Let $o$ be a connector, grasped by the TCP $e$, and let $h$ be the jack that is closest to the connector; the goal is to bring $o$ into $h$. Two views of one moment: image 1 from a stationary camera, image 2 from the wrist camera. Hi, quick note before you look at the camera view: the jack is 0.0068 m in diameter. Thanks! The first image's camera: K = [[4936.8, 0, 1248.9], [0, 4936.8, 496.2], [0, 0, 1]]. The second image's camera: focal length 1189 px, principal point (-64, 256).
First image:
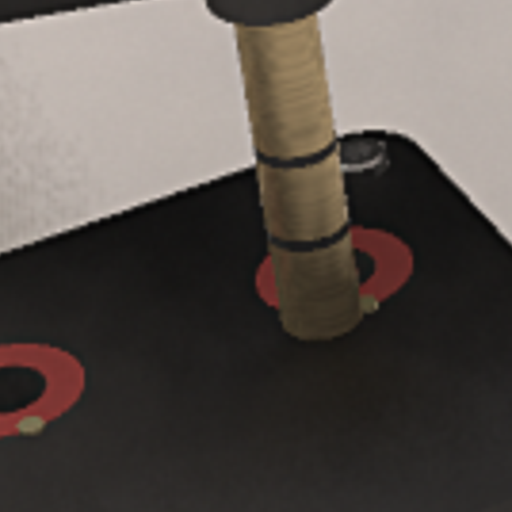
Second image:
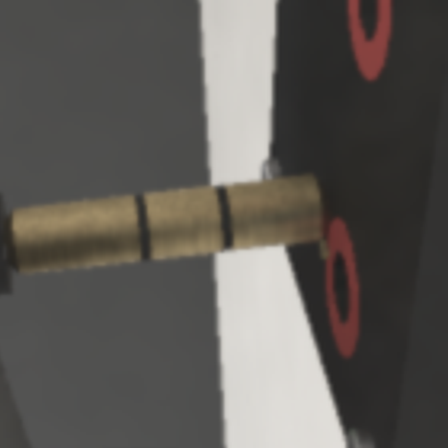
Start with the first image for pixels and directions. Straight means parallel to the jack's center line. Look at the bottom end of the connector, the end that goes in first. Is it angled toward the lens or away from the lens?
toward

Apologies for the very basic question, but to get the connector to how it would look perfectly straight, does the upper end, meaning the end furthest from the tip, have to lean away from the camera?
No

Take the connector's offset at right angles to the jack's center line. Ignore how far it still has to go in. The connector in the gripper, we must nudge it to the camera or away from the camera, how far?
Away from the camera, 8.1 mm.

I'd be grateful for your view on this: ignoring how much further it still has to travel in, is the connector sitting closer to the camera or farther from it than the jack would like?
closer

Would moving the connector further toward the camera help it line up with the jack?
No

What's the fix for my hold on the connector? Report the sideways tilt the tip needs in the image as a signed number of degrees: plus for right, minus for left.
2°

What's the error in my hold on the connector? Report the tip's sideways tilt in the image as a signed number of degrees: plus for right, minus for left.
-2°

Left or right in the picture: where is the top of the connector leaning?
Right

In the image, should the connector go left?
No
